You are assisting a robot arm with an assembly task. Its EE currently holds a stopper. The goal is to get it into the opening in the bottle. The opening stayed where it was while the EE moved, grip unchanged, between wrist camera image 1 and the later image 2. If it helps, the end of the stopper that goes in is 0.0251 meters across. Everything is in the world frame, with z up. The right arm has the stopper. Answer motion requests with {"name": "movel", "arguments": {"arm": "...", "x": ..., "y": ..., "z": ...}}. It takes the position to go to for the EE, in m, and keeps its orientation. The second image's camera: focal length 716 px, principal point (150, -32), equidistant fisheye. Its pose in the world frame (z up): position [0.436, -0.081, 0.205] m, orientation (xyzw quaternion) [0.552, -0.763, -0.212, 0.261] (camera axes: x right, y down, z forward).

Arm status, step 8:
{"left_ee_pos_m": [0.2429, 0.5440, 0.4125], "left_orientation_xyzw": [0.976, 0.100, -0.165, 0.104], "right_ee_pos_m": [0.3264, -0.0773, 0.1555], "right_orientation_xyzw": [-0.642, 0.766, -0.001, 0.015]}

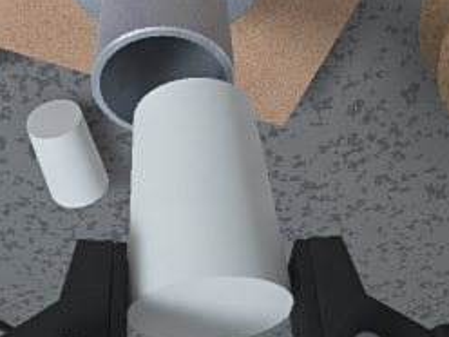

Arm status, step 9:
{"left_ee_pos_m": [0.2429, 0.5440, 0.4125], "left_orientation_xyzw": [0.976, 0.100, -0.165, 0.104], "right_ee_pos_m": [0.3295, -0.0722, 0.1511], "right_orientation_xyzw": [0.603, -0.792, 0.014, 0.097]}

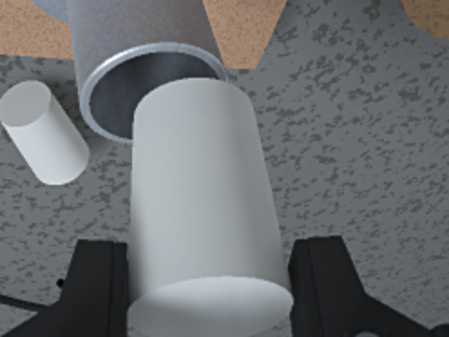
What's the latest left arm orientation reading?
[0.976, 0.100, -0.165, 0.104]
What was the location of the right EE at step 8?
[0.3264, -0.0773, 0.1555]
